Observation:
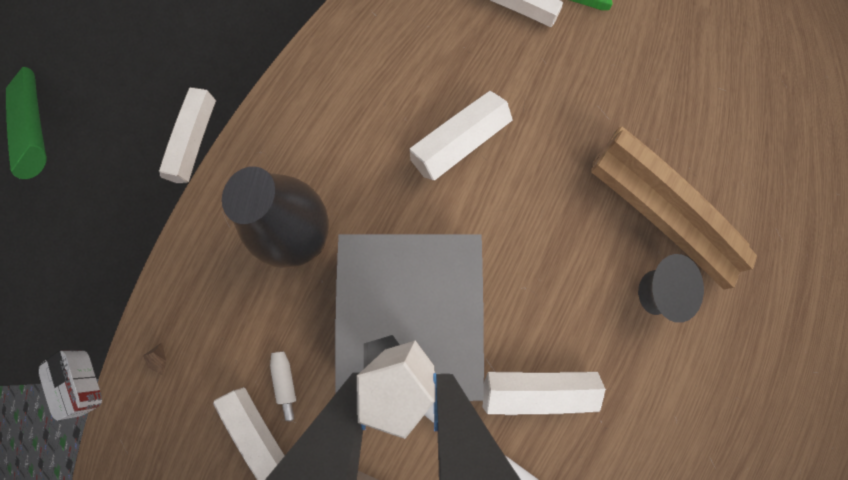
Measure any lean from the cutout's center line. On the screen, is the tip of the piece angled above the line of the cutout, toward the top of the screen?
Yes
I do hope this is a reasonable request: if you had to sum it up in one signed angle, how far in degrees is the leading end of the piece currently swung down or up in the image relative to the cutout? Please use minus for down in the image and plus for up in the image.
+3°
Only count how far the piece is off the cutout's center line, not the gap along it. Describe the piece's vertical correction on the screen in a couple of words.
Move it up
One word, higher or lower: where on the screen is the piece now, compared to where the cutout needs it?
lower
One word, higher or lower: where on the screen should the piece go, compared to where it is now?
higher
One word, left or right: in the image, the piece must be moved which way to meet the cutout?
left
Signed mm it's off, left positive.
-11 mm
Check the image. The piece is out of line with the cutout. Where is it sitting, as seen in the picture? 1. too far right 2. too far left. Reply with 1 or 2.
1
